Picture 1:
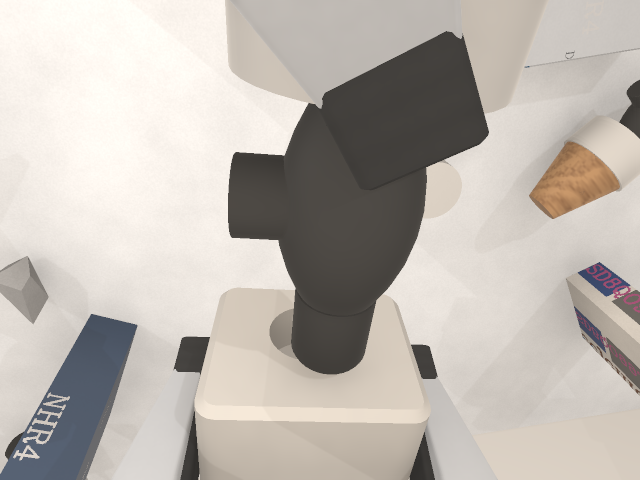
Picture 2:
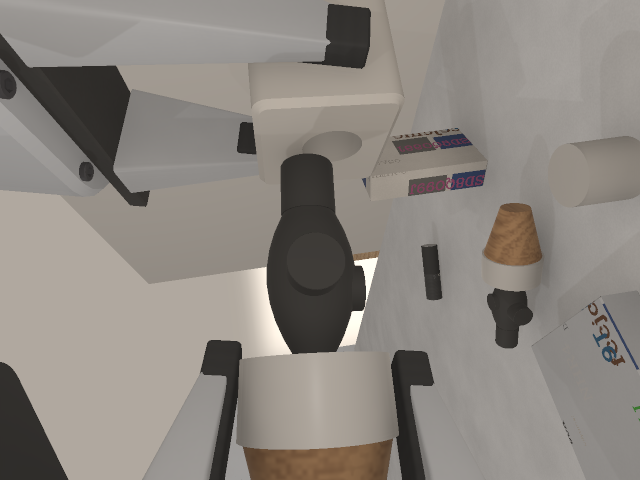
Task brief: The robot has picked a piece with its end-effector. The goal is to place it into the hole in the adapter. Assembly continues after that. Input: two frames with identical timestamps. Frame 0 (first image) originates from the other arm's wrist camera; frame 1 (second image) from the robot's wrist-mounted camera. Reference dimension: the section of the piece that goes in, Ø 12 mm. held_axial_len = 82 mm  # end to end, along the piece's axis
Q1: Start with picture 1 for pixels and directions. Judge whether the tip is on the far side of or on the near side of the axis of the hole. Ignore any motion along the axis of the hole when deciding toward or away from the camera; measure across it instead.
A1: Near side

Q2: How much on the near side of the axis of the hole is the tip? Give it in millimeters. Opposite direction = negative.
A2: 5.6

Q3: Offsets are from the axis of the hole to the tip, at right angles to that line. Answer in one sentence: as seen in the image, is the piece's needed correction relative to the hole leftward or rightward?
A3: Its needed correction is leftward.

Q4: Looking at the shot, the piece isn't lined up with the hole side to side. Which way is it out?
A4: Right

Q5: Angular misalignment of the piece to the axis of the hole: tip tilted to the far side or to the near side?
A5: Far side

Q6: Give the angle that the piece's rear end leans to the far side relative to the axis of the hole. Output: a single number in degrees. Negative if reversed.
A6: -4
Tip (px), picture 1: [328, 345]
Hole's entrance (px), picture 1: [308, 332]
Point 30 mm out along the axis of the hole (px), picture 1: [325, 171]
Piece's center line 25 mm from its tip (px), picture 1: [347, 211]
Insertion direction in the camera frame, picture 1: [-0.09, 0.86, 0.49]
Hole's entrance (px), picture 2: [332, 147]
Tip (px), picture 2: [306, 165]
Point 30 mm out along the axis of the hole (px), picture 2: [350, 276]
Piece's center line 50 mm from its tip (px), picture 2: [316, 398]
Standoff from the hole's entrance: 2.7 mm
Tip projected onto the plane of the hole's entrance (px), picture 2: [305, 155]
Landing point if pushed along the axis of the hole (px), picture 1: [326, 357]
